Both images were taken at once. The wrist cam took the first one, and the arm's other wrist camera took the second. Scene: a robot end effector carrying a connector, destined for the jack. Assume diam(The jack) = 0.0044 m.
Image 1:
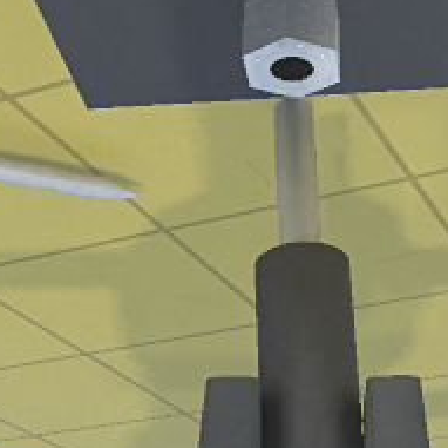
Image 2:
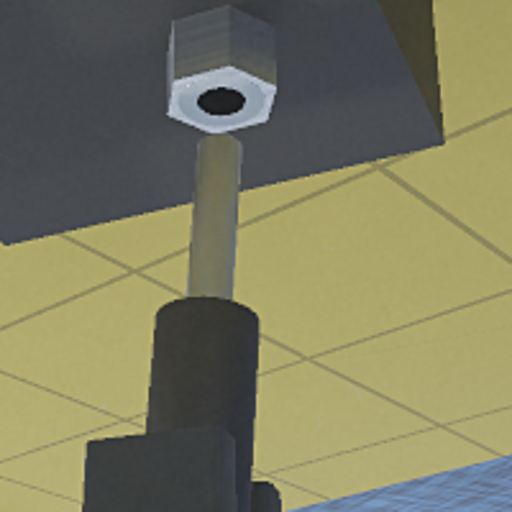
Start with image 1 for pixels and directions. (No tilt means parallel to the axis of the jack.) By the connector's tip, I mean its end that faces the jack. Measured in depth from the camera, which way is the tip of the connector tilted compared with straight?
Away from the camera
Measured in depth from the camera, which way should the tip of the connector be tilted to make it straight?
Toward the camera
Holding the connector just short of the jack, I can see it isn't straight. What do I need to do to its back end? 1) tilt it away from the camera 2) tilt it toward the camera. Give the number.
1
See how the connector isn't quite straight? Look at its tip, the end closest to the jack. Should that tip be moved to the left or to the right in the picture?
Right
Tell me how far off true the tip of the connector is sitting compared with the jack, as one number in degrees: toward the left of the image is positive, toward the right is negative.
3°
